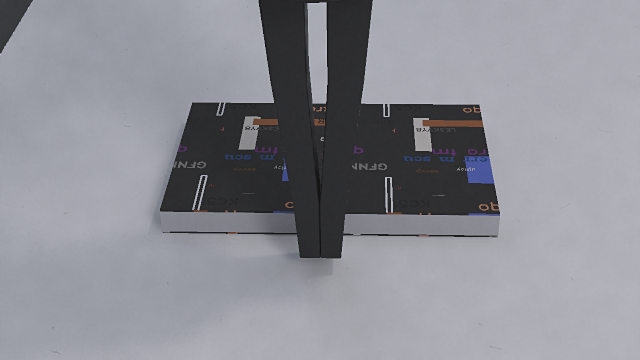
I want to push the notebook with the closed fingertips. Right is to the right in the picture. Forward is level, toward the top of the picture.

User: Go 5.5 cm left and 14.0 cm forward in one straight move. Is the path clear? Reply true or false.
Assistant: false
